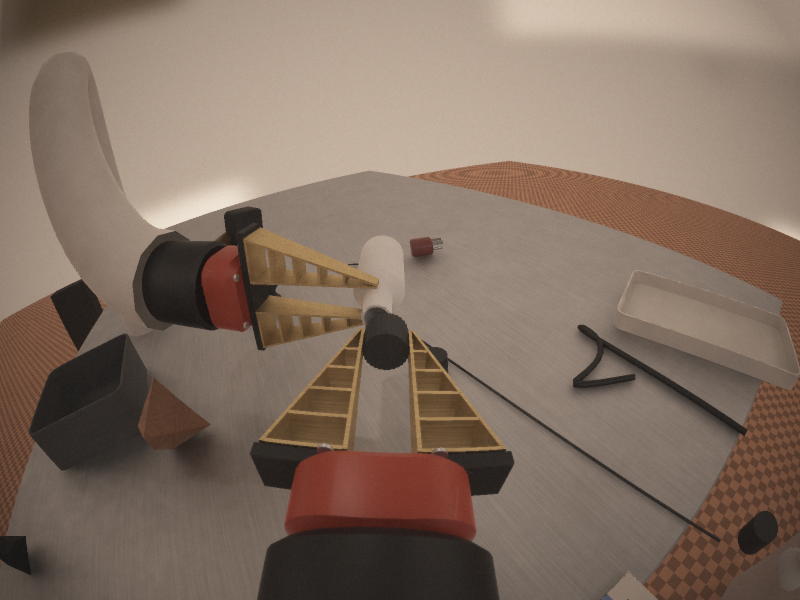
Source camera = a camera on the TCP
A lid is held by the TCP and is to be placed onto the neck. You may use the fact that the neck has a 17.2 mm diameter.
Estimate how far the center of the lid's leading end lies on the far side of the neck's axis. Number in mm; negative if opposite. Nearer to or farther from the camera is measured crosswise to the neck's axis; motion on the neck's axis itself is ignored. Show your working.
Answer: Leading end at [386, 330], neck at [376, 318]
Gap along the axis ≈ 11.9 mm
Pushed straight on, it lands at [387, 318]
Its miss has a component of 0.1 px away from the camera
Scale that way ≈ 1.51 px/mm
Offset = 0.1 / 1.51 = 0.1 mm
Answer: 0.1
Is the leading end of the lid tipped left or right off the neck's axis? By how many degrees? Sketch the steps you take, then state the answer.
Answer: Leading end at [386, 330]
10 mm back along its center line: [386, 342]
If it were straight, that would be at [386, 342]
The difference has a component of 0.0 px left
At about 1.98 px/mm, that's 0.0 / 1.98 = 0.0 mm
Its back end leans asin(0.0 / 10) = 0° that way
Answer: 0°
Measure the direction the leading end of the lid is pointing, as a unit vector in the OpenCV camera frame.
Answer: [-0.01, -0.49, 0.87]
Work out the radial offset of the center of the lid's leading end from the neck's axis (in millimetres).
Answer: 5.9 mm
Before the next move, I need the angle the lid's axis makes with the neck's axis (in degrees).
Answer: 0°
